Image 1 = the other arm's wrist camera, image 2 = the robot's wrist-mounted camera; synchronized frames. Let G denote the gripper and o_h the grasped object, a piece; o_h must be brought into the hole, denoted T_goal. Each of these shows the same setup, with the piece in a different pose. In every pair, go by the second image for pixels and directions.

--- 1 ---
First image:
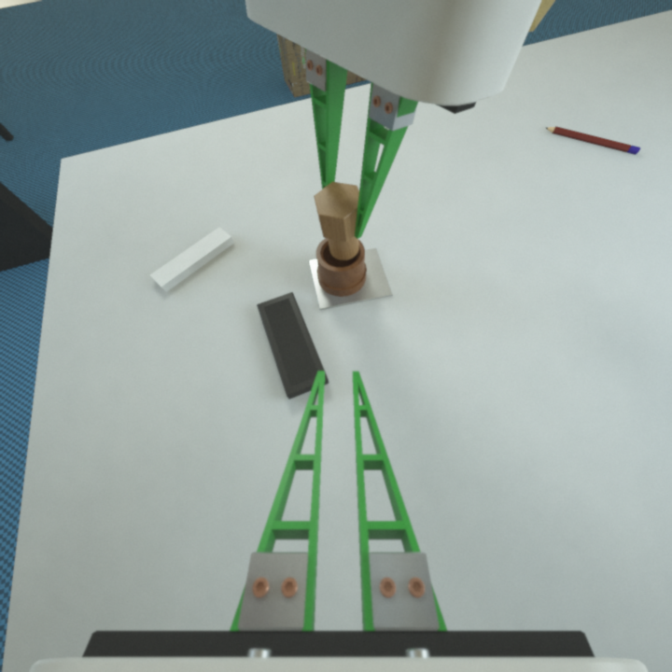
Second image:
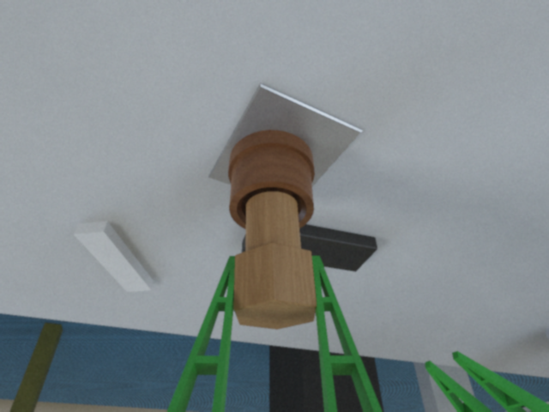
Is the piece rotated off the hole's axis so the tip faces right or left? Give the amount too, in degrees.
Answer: Left, 2°
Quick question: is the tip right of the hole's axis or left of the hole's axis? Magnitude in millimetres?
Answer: 0 mm
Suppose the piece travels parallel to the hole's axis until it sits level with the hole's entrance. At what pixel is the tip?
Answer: [271, 204]

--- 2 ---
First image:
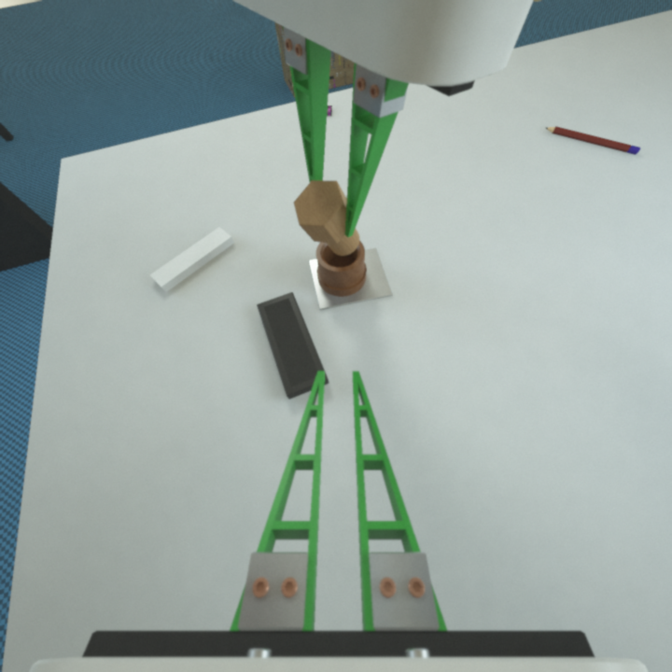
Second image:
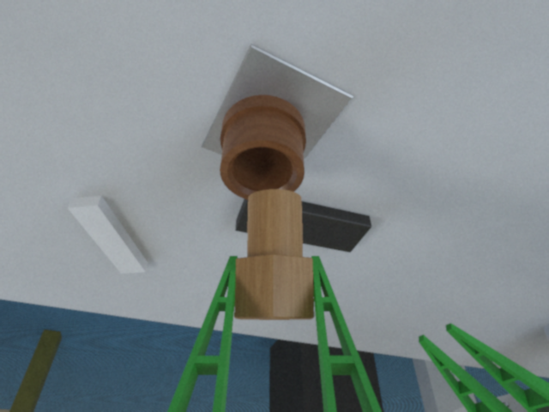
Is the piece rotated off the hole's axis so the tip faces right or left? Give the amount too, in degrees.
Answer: Left, 1°
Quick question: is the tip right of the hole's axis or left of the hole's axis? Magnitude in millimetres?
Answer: Right, 6 mm
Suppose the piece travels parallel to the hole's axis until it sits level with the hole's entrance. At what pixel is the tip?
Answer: [274, 173]

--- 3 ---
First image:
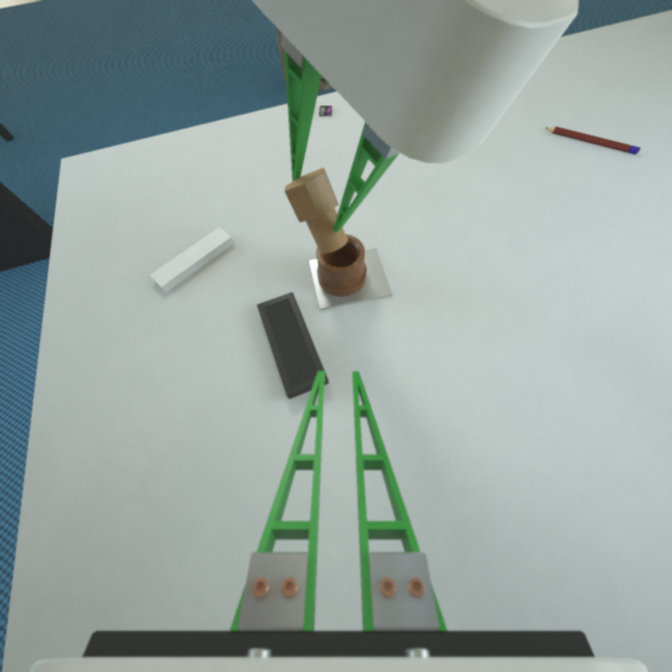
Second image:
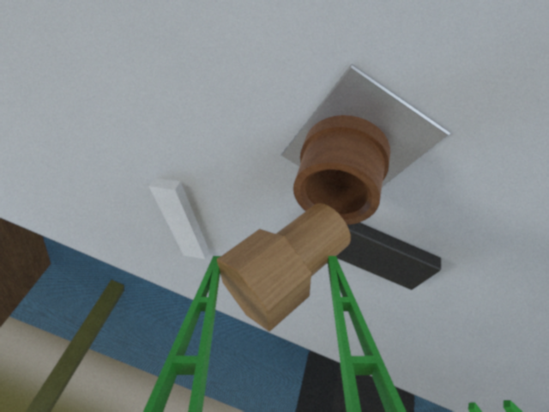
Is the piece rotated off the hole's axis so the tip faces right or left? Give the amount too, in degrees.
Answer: Right, 32°
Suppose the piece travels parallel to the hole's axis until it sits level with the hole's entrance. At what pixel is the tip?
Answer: [334, 205]

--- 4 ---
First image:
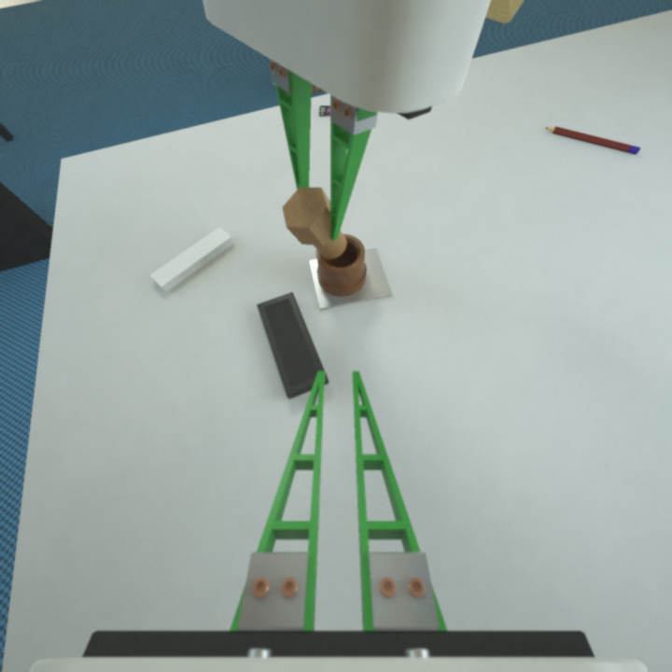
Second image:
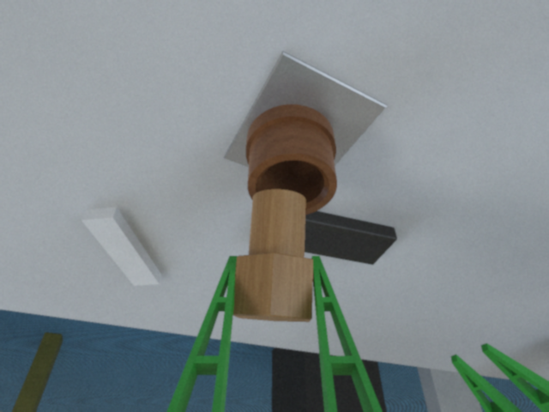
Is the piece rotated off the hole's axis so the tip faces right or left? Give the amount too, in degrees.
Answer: Right, 4°
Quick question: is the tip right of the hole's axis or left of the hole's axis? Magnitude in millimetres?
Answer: Left, 6 mm
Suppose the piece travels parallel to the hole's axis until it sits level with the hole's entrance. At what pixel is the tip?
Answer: [279, 192]

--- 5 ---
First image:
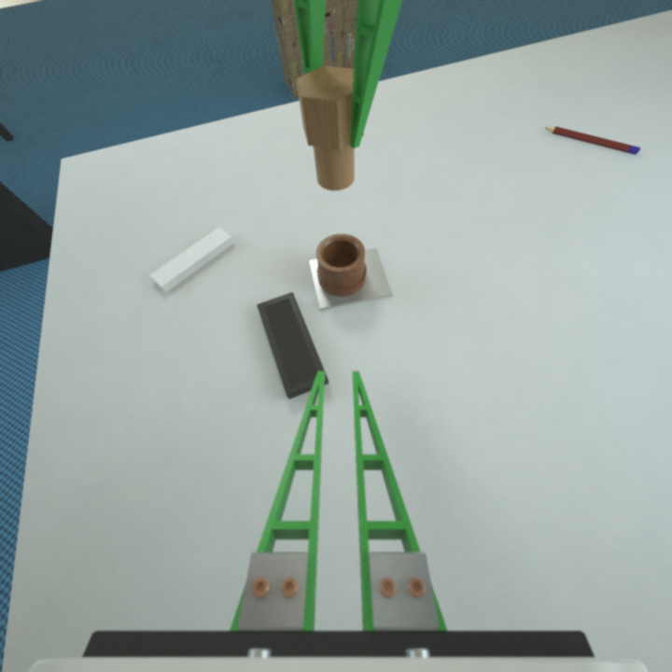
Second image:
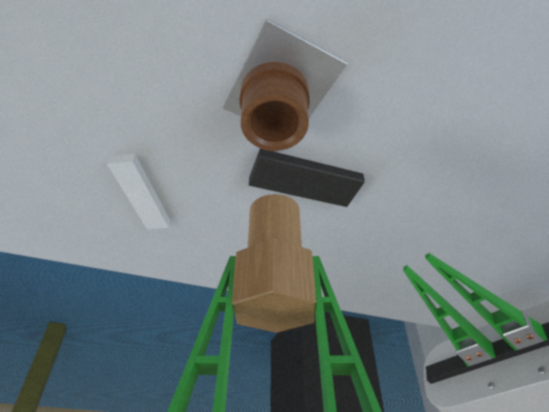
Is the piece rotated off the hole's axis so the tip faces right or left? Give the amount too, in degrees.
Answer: 0°
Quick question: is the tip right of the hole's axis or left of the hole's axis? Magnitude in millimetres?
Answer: 0 mm
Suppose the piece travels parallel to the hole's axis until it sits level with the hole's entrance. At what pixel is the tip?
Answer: [274, 124]

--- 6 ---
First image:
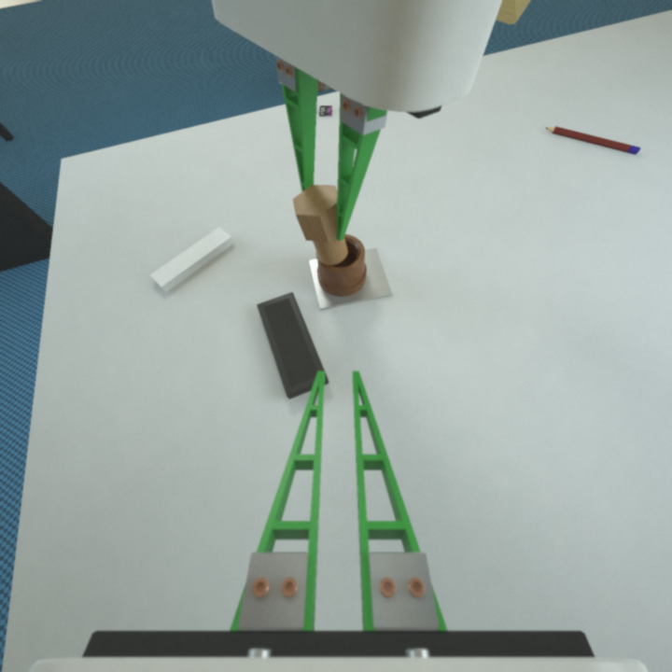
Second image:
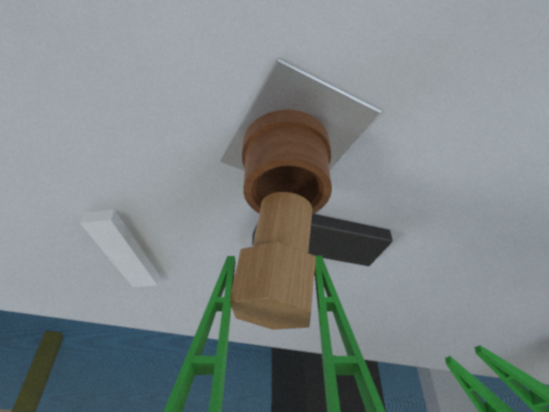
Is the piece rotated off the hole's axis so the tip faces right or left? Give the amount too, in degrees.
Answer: Right, 8°
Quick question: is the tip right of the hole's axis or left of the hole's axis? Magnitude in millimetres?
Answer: Left, 1 mm
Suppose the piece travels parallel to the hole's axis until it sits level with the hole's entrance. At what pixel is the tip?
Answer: [286, 202]
